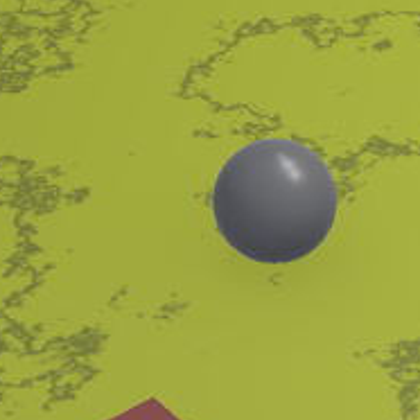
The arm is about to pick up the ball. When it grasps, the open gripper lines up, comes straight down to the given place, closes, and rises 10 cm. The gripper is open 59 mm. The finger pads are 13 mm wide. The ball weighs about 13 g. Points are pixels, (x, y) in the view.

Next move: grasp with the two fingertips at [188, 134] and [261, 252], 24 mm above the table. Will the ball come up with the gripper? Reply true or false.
false
